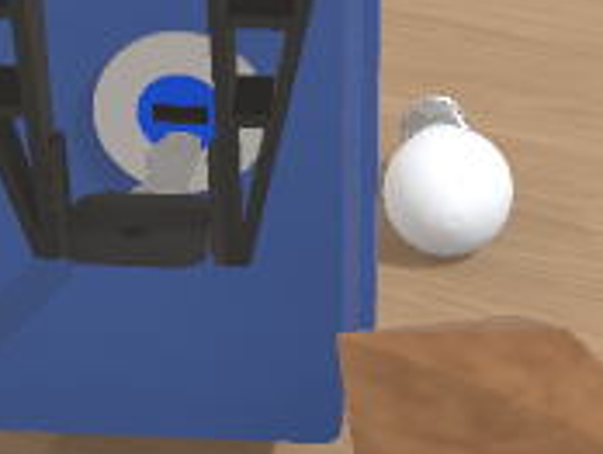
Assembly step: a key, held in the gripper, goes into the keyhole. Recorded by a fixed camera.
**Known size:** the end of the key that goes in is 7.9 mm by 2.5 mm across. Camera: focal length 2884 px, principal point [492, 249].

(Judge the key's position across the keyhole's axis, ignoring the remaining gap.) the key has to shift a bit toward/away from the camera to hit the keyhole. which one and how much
toward, 2.4 mm
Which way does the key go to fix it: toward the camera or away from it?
Toward the camera, 2.4 mm.
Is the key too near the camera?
No
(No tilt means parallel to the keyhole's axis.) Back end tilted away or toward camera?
toward
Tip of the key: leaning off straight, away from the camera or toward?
Away
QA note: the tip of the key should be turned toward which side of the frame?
Left
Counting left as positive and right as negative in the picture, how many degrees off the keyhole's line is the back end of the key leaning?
2°
